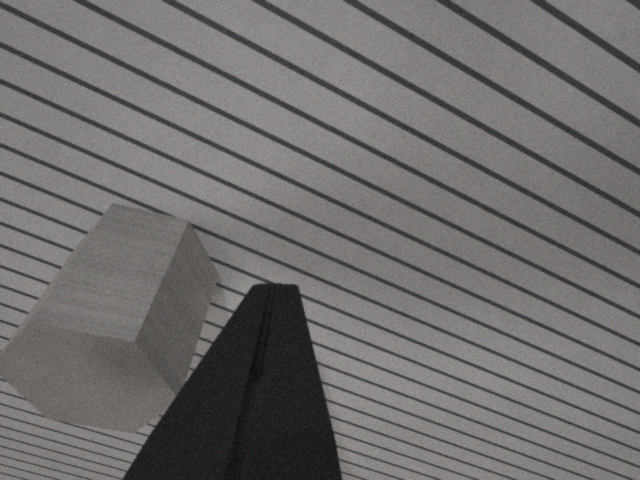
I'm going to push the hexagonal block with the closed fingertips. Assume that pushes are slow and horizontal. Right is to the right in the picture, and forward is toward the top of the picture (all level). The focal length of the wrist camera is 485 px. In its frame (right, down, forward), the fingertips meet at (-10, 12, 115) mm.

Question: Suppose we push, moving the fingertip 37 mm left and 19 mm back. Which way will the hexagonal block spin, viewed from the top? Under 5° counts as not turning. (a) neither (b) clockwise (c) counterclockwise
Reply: b

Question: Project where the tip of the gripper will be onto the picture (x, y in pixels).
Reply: (141, 338)

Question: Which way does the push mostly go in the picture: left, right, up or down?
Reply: left

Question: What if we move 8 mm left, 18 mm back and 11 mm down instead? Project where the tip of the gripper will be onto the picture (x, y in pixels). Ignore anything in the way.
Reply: (255, 307)

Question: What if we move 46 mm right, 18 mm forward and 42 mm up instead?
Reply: (556, 410)
